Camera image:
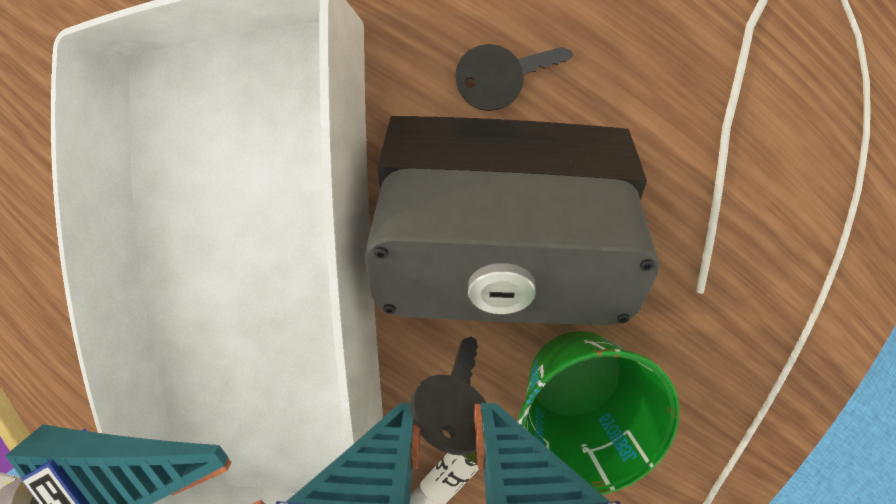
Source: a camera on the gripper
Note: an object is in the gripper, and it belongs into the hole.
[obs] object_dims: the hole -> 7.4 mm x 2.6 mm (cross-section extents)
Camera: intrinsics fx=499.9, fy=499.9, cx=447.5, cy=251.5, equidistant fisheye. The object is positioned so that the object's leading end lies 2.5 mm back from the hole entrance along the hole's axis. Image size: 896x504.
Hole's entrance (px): [501, 294]
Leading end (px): [472, 339]
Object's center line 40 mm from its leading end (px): [446, 435]
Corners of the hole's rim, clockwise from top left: [489, 291], [514, 292], [513, 298], [489, 297]
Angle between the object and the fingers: 17°
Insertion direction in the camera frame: [0.06, -0.73, 0.68]
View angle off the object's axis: 42°
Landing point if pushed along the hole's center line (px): [472, 333]
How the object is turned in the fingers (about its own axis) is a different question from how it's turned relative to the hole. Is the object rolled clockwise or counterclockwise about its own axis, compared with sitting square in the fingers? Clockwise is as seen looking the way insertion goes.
Clockwise
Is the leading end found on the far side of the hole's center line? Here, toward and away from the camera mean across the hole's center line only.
Yes
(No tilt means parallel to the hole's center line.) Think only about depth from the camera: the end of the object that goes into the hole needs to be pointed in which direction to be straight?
Toward the camera
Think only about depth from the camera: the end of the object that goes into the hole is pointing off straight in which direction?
Away from the camera
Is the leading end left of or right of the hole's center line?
Left
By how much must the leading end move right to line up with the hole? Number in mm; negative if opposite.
8.9
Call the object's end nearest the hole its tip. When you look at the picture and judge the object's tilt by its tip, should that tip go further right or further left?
The tip should go further left.
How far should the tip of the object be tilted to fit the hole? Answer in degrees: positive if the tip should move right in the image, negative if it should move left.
-8°
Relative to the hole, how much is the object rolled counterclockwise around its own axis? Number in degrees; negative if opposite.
-26
